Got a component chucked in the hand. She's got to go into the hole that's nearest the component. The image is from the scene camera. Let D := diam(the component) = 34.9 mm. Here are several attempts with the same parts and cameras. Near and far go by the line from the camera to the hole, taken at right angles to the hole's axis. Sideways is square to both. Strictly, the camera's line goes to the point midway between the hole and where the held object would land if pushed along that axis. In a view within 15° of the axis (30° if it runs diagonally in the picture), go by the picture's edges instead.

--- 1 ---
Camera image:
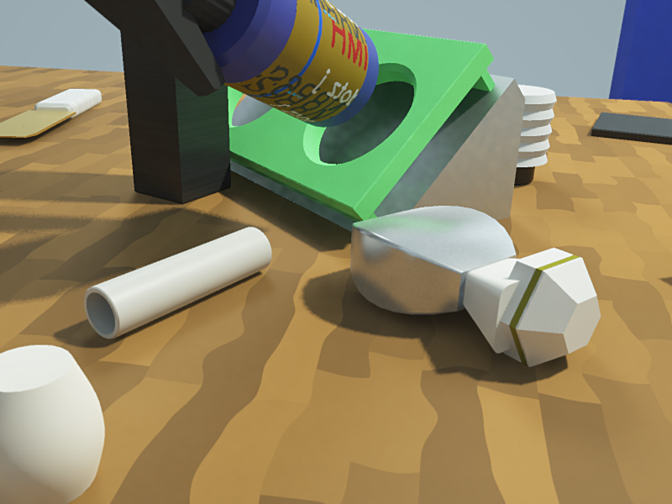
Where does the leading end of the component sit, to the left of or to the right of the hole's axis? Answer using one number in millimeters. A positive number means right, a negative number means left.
+1.1

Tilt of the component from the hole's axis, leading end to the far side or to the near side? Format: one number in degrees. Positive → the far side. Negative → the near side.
+28

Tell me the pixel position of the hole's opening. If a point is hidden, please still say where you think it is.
(357, 112)

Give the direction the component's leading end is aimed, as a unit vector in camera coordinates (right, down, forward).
[0.48, 0.08, 0.88]

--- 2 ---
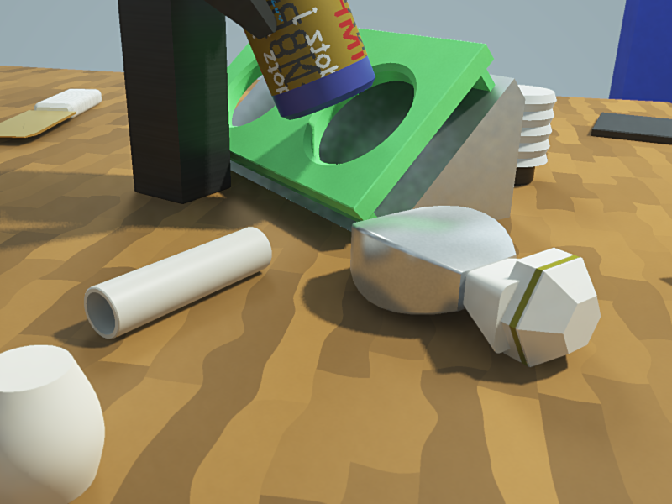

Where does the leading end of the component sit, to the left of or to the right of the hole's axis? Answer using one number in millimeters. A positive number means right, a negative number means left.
-5.1

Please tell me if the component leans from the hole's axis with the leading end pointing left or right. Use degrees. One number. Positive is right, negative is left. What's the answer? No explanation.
-17

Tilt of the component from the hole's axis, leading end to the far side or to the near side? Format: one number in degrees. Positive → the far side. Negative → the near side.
-25

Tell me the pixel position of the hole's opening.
(357, 112)

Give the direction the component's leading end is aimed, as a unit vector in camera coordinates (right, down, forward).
[0.37, 0.88, 0.30]

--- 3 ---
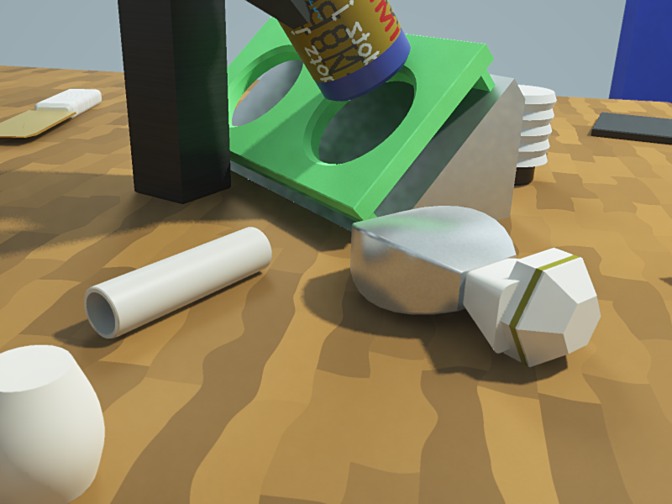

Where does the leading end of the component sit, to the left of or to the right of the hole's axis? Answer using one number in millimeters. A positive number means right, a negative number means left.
+11.0

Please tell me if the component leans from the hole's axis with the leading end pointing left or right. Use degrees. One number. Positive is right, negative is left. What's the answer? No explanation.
-7

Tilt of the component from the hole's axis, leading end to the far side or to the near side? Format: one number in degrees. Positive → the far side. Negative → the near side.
-10

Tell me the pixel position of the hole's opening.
(357, 112)

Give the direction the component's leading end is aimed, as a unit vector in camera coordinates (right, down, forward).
[0.49, 0.70, 0.52]

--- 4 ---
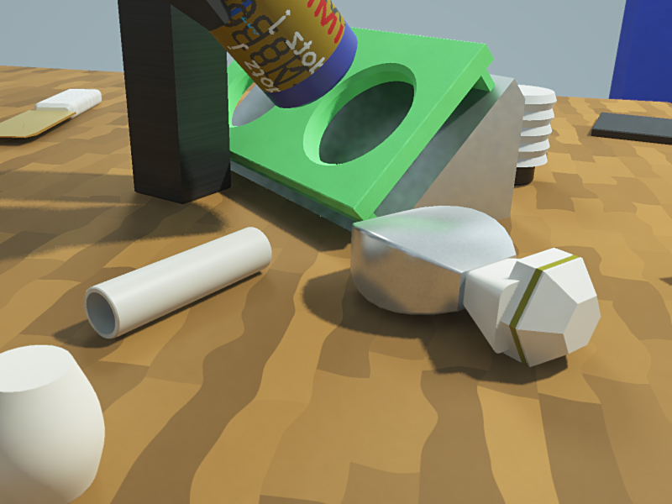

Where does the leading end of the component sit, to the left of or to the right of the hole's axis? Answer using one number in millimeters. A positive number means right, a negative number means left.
-2.5

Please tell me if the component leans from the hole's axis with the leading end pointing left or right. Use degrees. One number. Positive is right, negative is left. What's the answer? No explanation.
0

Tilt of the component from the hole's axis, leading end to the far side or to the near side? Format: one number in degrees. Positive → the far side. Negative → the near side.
0

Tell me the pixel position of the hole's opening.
(357, 112)

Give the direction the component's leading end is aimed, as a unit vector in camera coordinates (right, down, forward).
[0.55, 0.54, 0.64]

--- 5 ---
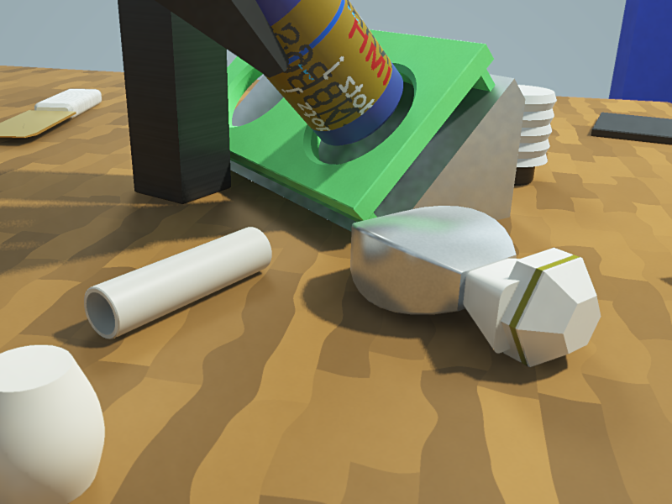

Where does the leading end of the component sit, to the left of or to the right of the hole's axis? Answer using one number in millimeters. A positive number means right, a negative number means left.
+1.8

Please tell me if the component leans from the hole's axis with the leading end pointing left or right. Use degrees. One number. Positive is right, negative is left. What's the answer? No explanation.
0

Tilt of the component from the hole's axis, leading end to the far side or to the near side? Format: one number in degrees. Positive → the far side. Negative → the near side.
-1

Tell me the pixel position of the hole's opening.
(357, 112)

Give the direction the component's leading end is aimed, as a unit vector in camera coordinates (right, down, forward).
[0.55, 0.54, 0.64]
